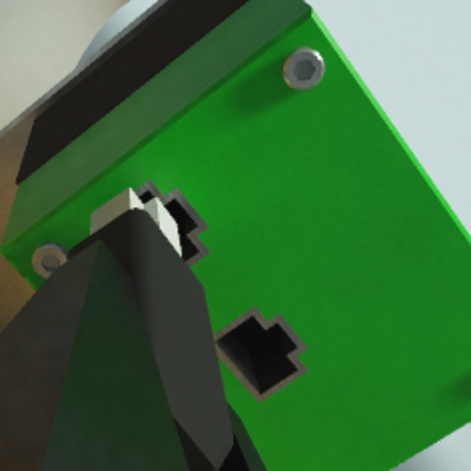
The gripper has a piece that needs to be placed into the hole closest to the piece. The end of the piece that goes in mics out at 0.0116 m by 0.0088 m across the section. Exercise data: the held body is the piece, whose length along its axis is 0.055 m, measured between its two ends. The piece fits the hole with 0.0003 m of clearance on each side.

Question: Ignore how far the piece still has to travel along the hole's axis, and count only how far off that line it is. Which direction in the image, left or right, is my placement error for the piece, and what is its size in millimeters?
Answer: Left, 2.9 mm

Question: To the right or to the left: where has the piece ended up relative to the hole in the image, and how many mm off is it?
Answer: To the left, 2.9 mm

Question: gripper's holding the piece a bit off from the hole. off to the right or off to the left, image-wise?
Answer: to the left

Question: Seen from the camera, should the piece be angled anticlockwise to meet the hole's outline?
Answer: Yes

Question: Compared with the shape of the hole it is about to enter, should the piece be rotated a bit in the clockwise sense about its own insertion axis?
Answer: No

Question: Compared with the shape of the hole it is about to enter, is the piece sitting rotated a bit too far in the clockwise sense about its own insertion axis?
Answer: Yes

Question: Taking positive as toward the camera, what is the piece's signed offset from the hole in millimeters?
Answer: +1.8 mm

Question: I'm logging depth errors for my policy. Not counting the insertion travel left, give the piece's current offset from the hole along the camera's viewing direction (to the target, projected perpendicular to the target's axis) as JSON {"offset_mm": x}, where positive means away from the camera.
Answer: {"offset_mm": -1.8}

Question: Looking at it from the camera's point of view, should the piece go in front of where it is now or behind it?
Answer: behind
